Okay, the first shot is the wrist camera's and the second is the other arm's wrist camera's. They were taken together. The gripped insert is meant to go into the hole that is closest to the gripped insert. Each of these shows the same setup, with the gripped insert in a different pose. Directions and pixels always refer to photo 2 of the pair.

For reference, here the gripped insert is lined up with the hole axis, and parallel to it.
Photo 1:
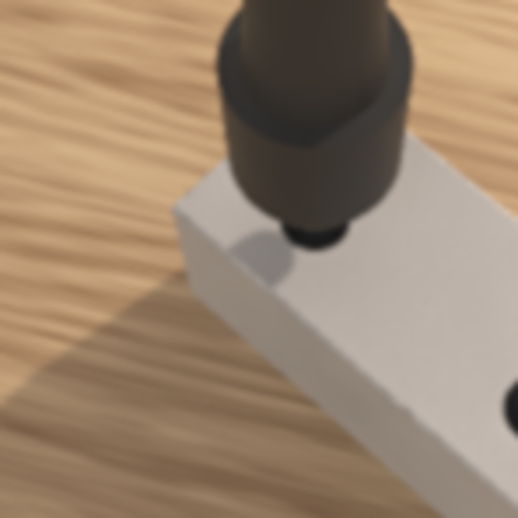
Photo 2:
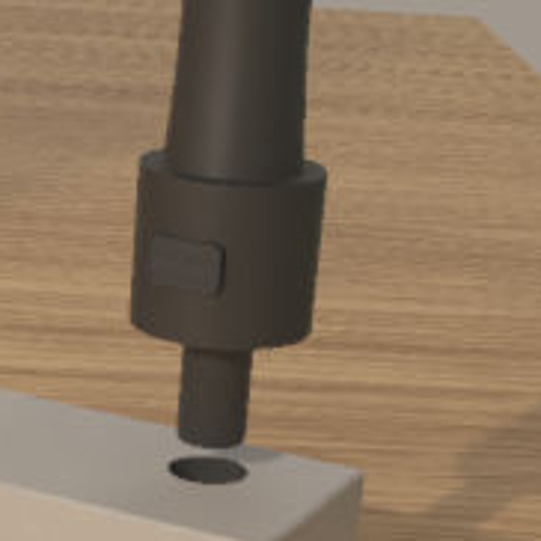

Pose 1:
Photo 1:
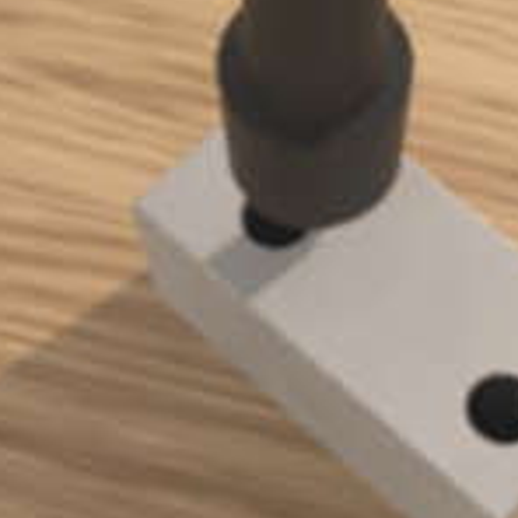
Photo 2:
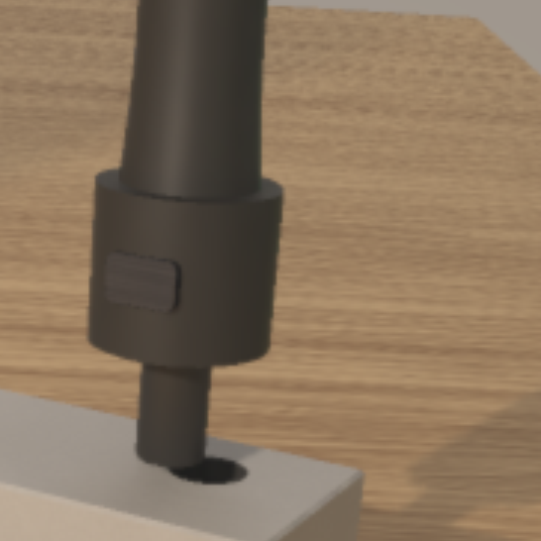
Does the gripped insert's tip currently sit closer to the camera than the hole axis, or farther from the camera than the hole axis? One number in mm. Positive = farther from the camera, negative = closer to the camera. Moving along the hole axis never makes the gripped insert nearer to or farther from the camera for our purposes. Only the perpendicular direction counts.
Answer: -2.5

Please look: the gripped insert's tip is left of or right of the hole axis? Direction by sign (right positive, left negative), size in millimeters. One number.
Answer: -5.2

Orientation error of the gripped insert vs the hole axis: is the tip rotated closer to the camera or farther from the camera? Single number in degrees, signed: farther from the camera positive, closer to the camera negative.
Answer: -1
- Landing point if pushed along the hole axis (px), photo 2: [168, 473]
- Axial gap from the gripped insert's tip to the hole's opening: 2.3 mm

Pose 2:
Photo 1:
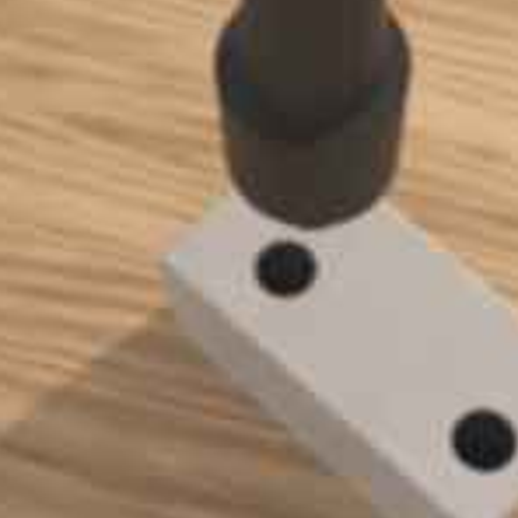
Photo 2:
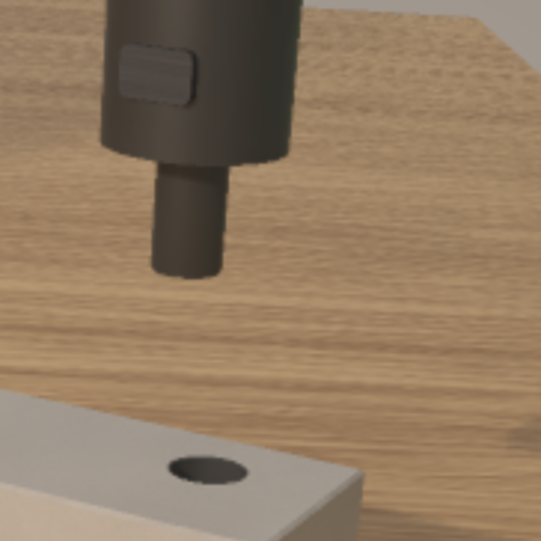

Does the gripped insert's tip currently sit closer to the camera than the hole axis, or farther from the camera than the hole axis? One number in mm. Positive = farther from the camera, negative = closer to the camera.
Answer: +0.5

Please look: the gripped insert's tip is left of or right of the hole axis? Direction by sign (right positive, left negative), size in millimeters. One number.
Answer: -4.9

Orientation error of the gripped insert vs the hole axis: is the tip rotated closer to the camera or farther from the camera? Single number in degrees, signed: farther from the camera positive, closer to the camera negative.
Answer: 0
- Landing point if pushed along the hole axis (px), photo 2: [171, 465]
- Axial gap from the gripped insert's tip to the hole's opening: 26.5 mm
